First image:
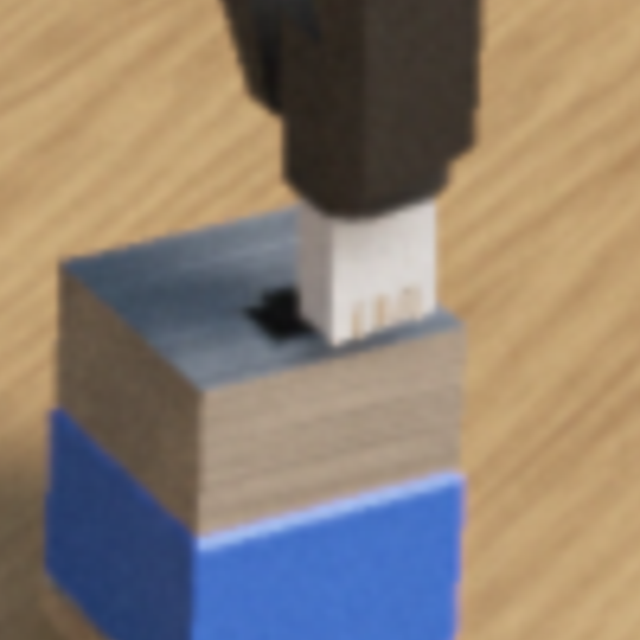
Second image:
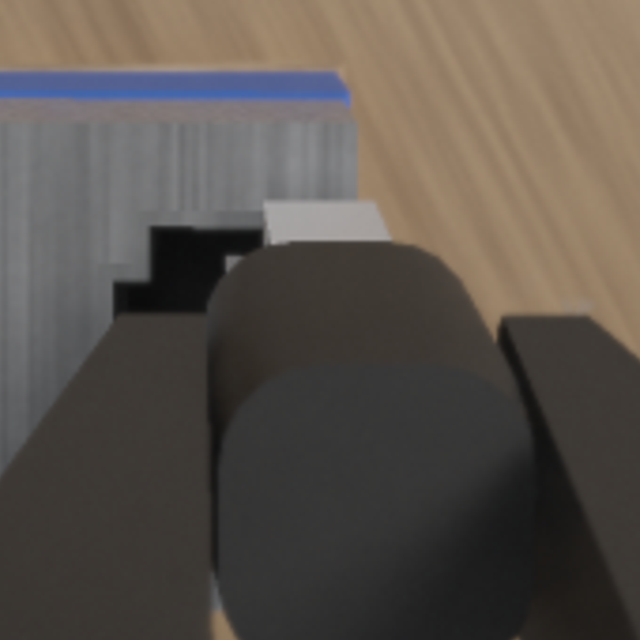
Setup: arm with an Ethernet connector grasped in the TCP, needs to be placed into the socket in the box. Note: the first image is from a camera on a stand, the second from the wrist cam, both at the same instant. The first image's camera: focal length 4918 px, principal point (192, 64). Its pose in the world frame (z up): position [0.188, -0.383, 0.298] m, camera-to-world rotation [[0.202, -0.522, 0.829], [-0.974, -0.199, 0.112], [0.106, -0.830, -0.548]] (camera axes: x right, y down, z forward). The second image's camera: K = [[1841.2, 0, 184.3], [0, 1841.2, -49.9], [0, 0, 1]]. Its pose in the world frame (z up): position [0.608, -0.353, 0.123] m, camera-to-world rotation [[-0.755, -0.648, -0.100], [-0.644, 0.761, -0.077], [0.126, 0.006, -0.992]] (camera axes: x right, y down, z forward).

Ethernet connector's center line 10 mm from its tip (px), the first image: (366, 226)

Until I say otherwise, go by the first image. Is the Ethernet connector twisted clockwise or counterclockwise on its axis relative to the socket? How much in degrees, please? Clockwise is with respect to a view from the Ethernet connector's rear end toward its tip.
0°

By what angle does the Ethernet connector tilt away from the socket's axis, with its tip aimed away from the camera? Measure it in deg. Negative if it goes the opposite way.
+4

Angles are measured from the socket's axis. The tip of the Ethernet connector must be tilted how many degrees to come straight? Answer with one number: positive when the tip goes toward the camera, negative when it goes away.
+4°
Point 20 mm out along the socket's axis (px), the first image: (319, 132)
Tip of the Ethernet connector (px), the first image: (367, 313)
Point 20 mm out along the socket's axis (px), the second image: (201, 411)
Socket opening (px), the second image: (209, 327)
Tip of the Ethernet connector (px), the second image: (317, 296)
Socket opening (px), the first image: (311, 313)
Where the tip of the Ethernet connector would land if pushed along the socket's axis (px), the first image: (366, 336)

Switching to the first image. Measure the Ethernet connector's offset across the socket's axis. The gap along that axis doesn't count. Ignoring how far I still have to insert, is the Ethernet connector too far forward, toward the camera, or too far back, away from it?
It's too far forward.

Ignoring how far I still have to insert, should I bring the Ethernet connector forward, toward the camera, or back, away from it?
I should bring it back.
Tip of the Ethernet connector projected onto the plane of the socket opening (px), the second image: (316, 288)
